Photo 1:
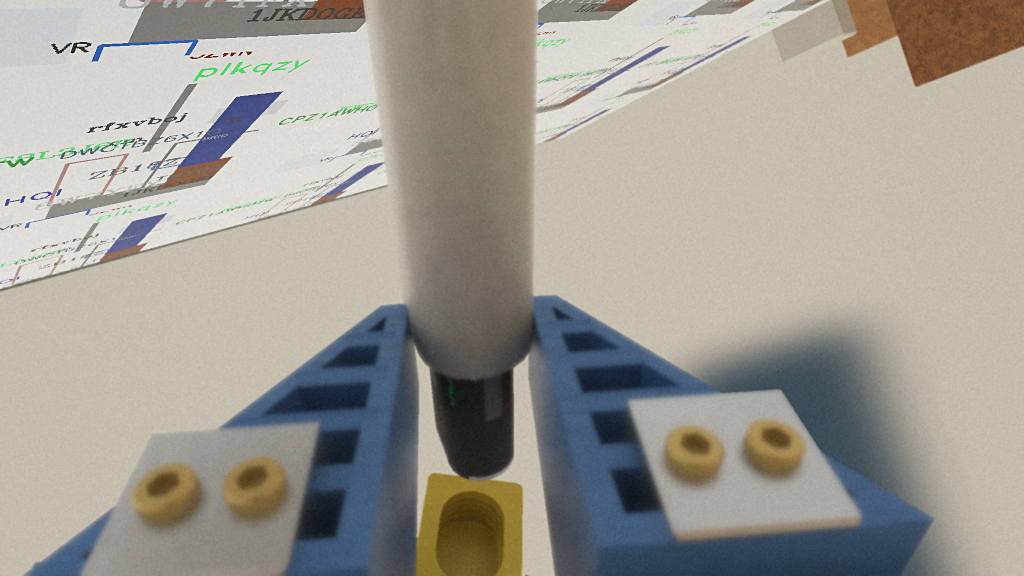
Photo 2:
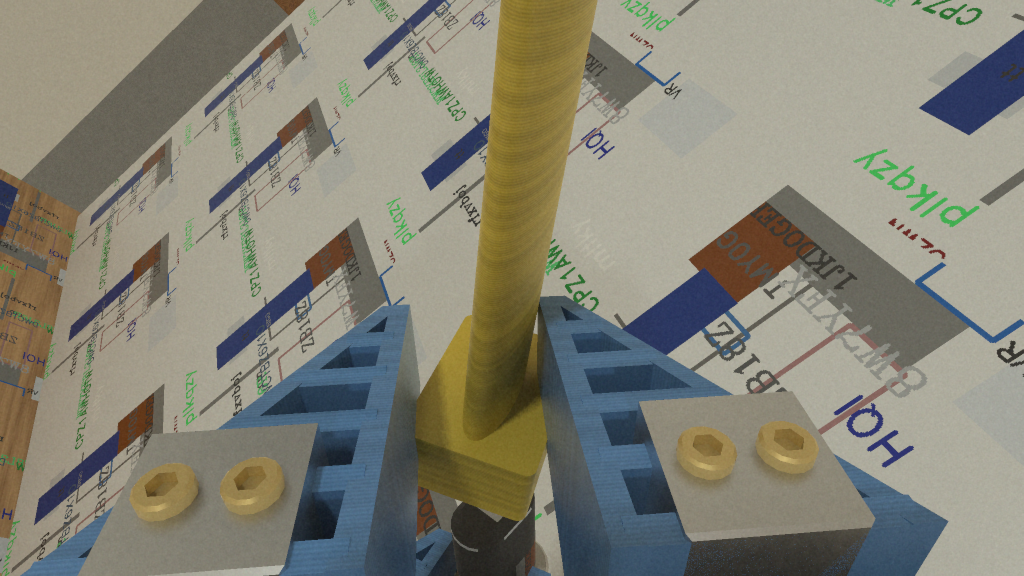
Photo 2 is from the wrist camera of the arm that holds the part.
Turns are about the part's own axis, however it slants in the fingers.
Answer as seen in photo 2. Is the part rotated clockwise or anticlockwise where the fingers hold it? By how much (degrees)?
Clockwise, 23 degrees
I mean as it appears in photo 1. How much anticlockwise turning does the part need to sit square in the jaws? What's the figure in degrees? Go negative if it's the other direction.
-23
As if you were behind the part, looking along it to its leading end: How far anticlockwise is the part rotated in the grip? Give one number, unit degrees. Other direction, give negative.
-23
